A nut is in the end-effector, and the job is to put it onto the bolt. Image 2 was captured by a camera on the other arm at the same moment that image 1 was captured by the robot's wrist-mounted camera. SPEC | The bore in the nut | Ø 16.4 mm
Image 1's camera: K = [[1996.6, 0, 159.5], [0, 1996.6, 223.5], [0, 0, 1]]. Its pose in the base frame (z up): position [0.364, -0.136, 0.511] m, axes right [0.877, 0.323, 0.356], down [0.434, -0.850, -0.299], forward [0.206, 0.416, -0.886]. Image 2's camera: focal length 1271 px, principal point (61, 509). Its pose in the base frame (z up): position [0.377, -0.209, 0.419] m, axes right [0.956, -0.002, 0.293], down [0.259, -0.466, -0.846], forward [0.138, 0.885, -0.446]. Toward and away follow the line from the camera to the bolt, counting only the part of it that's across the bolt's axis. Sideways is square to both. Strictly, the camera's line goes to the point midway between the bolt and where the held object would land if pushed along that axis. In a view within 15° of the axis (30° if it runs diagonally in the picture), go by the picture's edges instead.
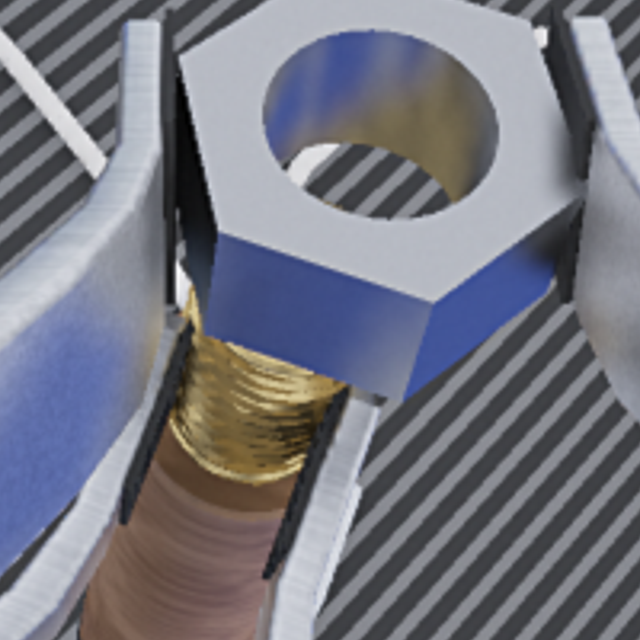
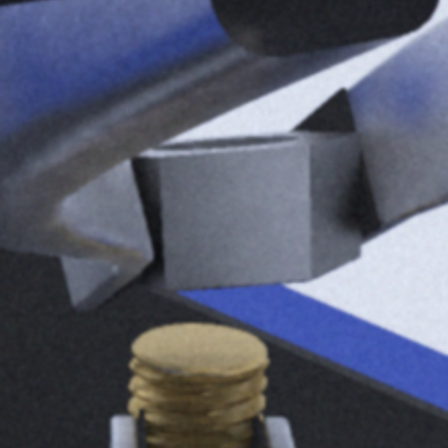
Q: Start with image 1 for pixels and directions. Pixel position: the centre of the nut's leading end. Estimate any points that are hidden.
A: (353, 231)
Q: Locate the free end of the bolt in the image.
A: (295, 280)
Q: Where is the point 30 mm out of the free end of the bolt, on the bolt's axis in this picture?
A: (364, 96)
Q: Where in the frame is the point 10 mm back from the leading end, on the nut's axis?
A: (373, 152)
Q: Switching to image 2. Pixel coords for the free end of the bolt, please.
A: (199, 344)
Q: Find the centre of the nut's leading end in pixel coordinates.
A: (227, 268)
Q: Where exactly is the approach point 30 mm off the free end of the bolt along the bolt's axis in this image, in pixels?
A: (214, 69)
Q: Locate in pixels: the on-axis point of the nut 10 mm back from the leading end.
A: (224, 177)
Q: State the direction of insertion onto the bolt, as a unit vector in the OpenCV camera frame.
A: [0.00, 0.89, 0.46]
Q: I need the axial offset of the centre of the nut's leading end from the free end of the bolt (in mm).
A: 8.5
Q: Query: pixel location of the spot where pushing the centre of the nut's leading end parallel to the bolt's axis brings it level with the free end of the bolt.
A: (223, 340)
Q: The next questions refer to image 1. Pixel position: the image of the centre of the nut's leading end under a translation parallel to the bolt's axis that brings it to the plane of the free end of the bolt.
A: (334, 276)
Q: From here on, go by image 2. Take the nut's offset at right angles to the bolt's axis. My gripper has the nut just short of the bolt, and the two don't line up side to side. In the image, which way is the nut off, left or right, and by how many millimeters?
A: Right, 2.6 mm
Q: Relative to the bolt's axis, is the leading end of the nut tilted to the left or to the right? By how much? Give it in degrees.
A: 6° right
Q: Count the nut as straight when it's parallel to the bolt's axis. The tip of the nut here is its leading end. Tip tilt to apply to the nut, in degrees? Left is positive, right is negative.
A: +6°
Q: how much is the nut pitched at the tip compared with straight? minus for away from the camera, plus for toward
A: +7°
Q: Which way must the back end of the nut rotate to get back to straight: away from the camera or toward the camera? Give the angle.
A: Toward the camera, 7°
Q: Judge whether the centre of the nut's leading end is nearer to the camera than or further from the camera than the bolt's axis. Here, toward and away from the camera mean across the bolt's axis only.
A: further
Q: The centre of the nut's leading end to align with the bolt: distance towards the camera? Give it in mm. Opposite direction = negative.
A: 1.7
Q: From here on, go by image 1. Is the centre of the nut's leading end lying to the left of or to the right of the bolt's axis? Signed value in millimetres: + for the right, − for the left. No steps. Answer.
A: 2.8
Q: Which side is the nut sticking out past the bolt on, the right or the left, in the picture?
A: right
